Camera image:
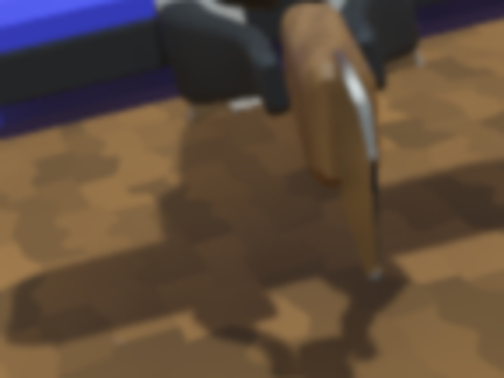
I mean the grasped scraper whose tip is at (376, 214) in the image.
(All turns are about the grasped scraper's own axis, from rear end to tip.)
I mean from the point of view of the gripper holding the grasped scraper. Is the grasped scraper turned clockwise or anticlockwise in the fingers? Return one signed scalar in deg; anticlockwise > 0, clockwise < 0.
10

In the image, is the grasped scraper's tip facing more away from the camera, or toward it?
Toward
